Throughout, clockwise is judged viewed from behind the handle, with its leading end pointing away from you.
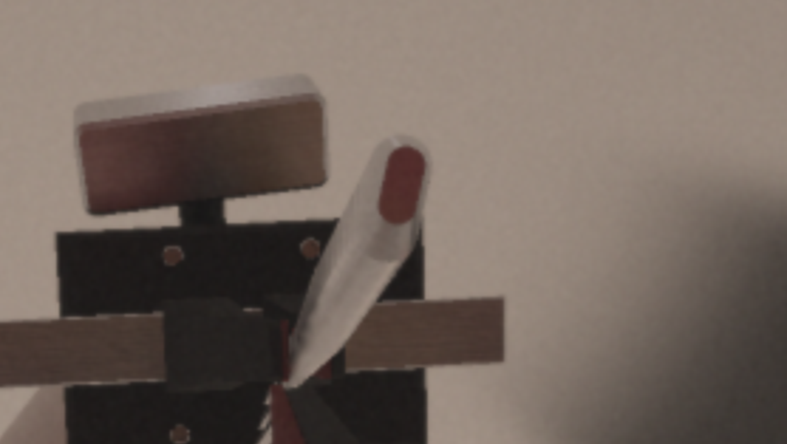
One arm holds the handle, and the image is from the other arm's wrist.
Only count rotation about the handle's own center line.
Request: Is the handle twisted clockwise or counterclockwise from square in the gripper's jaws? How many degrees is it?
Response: counterclockwise, 16.0°
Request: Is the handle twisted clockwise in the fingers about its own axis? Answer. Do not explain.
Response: no
